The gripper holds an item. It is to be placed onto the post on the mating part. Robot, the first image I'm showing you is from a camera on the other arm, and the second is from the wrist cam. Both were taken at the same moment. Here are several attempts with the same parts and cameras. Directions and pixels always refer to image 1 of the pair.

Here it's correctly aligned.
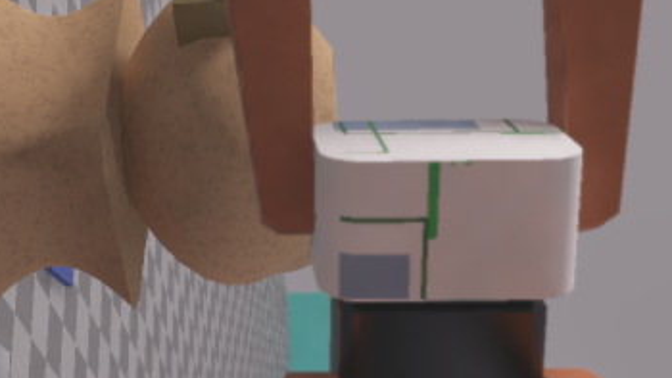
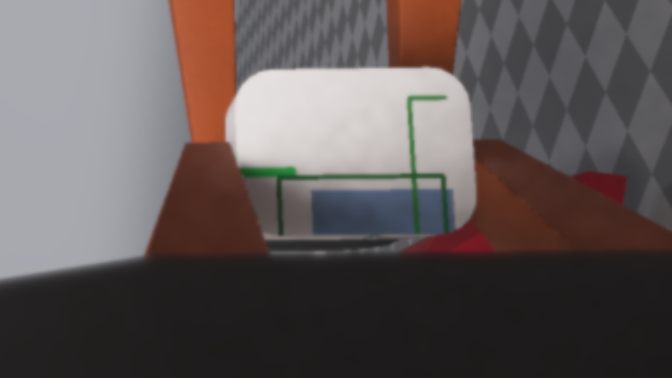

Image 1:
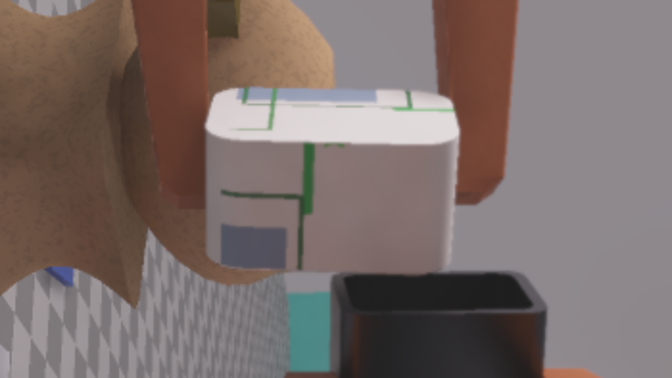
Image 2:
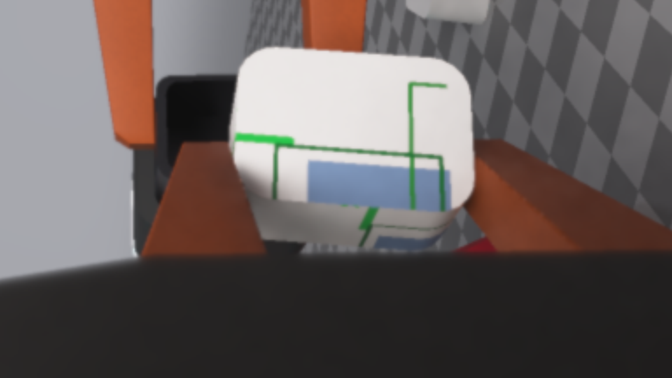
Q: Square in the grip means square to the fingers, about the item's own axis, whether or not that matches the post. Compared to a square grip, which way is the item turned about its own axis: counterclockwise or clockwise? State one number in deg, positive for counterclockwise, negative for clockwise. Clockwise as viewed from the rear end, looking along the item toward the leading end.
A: -5
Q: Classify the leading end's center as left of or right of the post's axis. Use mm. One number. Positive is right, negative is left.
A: -12.8
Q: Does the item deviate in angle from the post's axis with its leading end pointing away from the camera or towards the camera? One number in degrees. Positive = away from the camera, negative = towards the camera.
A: 6
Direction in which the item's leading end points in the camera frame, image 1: [0.01, 0.93, 0.37]

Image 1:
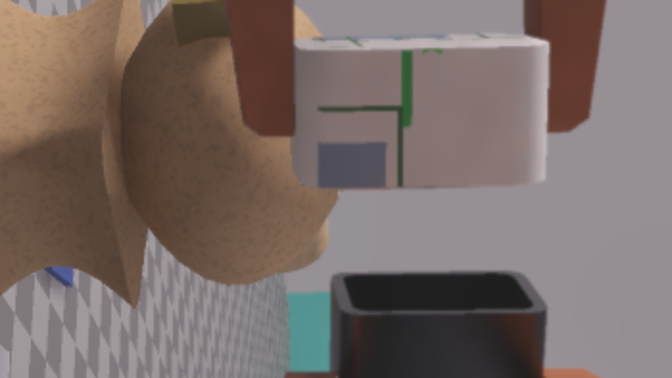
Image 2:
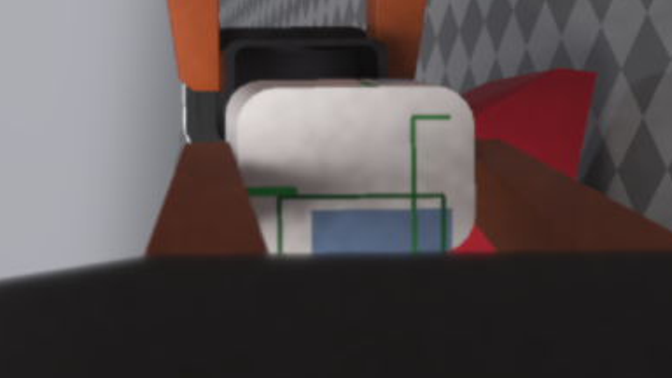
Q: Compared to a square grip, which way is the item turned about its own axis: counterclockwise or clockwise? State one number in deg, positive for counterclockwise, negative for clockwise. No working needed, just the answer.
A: 0
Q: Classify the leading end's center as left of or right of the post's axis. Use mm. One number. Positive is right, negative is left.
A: -3.0
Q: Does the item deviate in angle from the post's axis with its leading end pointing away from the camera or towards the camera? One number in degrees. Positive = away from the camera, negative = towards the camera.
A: -5
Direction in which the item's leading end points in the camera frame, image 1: [0.02, 0.98, 0.19]

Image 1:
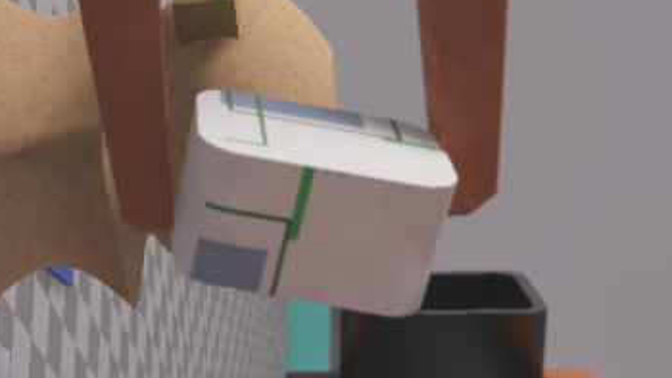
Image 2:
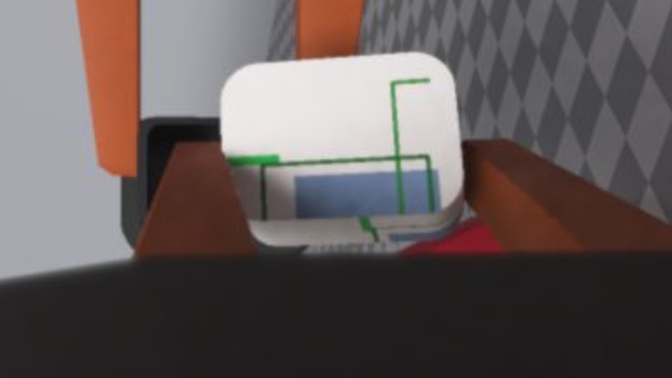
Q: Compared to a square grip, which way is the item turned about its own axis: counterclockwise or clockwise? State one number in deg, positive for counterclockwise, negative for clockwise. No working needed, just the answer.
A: -1
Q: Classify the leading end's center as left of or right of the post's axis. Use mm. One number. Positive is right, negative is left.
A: -16.5
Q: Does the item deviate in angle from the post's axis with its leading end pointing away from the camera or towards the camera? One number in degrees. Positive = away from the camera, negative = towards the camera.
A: 6
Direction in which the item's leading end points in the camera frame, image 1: [-0.18, 0.90, 0.40]

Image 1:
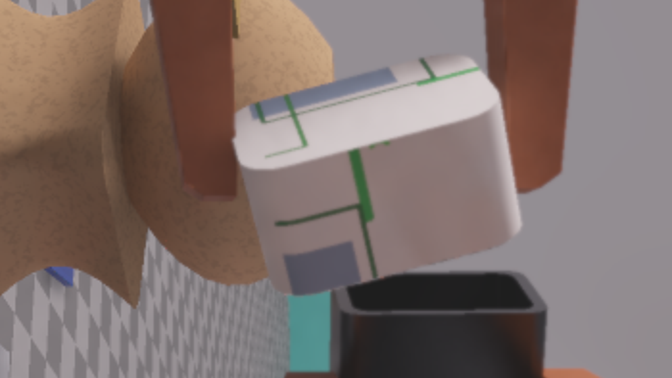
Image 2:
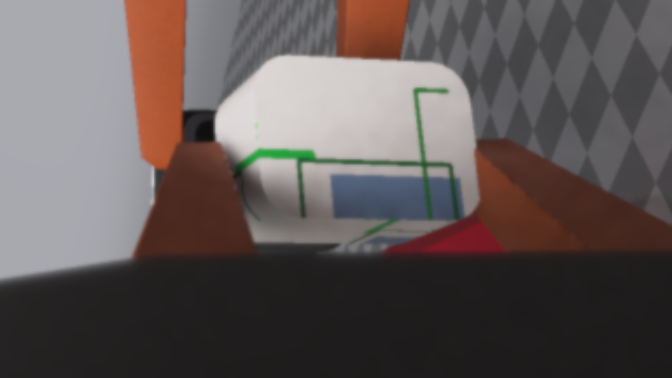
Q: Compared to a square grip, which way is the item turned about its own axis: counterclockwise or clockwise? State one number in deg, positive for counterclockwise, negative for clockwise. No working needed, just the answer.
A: 1
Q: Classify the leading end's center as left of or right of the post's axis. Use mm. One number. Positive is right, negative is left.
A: -5.9
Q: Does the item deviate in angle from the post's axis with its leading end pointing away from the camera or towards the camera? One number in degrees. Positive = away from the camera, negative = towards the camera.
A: 12
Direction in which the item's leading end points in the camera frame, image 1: [0.25, 0.87, 0.42]
